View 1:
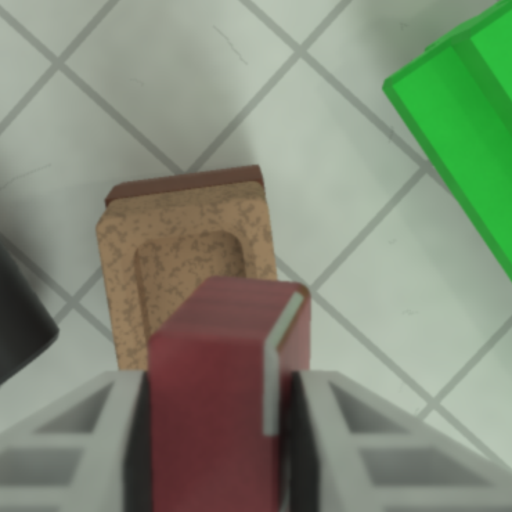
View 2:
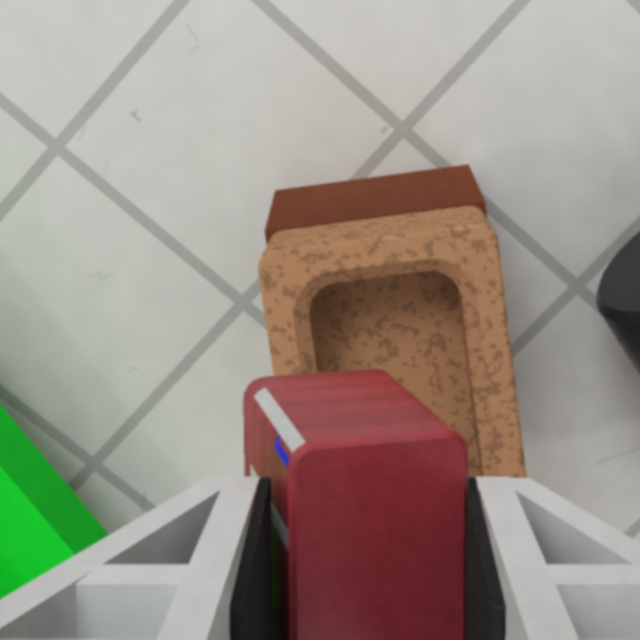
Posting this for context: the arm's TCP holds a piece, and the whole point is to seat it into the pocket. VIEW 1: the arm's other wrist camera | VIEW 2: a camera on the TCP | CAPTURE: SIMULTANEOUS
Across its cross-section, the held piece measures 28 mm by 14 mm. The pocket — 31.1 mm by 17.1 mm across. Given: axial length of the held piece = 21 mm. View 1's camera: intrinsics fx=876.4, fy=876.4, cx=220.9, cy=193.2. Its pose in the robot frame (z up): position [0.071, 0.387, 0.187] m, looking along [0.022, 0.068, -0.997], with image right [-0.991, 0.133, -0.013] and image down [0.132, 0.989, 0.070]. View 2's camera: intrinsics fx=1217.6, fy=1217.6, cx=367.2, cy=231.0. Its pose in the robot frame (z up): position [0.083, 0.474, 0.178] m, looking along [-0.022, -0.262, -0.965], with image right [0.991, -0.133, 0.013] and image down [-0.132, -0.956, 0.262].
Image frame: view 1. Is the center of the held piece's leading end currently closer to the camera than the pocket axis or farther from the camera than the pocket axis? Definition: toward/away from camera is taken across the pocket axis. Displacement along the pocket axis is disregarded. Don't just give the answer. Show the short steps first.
View 1: leading end at [255, 382], pocket at [198, 334]
View 2: leading end at [320, 520], pocket at [399, 415]
Let g be the gap along the axis, d the offset away from view 1's camera, and s the offset to the right in view 1
s ≈ 7.9 mm
In view 1 it looks 5.6 mm out along the axis: 0.33 g + 0.94 d - 0.08 s = 5.6
In view 2 it looks 8.9 mm out along the axis: 0.3 g - 0.95 d - 0.06 s = 8.9
Solving: g = 24.7 mm, d = -2.1 mm
=> Closer
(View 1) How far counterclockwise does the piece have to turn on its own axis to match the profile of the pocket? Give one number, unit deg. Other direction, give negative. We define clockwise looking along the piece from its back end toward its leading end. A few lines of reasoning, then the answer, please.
Across its leading end, its midline runs from [206, 377] to [306, 388]
Matched to the pocket, that would run from [207, 383] to [306, 381]
So it's rolled about 8° clockwise
=> 8
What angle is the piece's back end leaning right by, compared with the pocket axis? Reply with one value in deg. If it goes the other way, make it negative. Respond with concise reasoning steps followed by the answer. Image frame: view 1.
Leading end at [255, 382]
20 mm back along its center line: [213, 459]
If it were straight, that would be at [263, 457]
The difference has a component of 50.0 px left
At about 9.5 px/mm, that's 50.0 / 9.5 = 5.3 mm
Its back end leans asin(5.3 / 20) = 15° that way, so its leading end points right
=> -15
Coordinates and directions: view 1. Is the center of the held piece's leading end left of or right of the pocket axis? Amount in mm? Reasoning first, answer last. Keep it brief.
Leading end at [255, 382], pocket at [198, 334]
Gap along the axis ≈ 24.7 mm
Pushed straight in, it lands at [249, 320]
Its miss has a component of 51.0 px right
Scale that way ≈ 6.44 px/mm
Offset = 51.0 / 6.44 = 7.9 mm
=> 7.9 mm right
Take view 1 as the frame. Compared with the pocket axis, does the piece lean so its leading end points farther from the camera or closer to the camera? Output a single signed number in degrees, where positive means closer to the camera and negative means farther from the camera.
1
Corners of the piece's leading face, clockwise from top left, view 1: [205, 277], [308, 285], [304, 486], [207, 473]
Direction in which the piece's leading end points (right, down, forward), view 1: [0.26, -0.20, 0.94]
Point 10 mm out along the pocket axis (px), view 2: [401, 444]
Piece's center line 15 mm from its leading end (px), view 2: [362, 585]
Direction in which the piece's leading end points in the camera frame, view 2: [-0.26, -0.12, 0.96]
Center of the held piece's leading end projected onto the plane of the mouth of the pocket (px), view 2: [329, 433]
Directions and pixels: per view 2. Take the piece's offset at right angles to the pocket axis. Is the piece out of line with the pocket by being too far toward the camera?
No
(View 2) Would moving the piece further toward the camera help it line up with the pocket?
Yes
